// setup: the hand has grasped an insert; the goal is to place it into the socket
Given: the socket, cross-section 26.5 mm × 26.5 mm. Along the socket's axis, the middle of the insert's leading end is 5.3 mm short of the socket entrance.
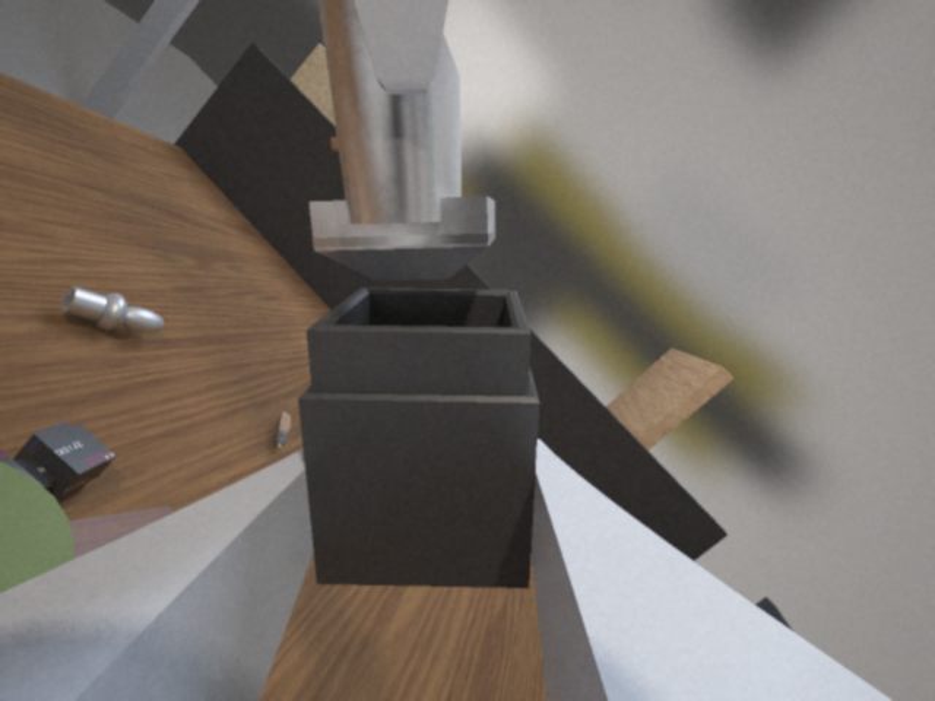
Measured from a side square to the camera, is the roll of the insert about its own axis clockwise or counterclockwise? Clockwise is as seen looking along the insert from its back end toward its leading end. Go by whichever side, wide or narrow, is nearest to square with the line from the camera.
Clockwise
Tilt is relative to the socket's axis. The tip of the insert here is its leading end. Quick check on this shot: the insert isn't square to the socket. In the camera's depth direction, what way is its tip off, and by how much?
Toward the camera, 2.3°
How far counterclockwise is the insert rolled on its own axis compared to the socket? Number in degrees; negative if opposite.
-3.4
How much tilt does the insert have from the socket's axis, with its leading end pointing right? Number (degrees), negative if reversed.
2.2
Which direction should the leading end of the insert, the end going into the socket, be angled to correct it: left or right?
left
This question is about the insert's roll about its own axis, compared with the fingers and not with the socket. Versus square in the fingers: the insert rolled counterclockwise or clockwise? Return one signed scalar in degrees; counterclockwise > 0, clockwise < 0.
-11.4
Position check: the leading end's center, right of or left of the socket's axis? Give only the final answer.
Left
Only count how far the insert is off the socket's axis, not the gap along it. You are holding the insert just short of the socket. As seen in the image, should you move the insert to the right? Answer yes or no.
Yes
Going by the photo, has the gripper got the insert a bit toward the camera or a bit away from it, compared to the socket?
A bit toward the camera, 2.0 mm.
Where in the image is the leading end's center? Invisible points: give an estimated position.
(418, 275)
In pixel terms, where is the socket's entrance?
(429, 305)
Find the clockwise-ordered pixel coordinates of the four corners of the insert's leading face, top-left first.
(376, 280), (393, 272), (456, 271), (448, 279)
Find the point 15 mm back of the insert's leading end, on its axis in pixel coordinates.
(412, 176)
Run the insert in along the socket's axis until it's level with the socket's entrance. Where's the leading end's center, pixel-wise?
(419, 308)
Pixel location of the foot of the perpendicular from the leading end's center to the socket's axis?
(429, 273)
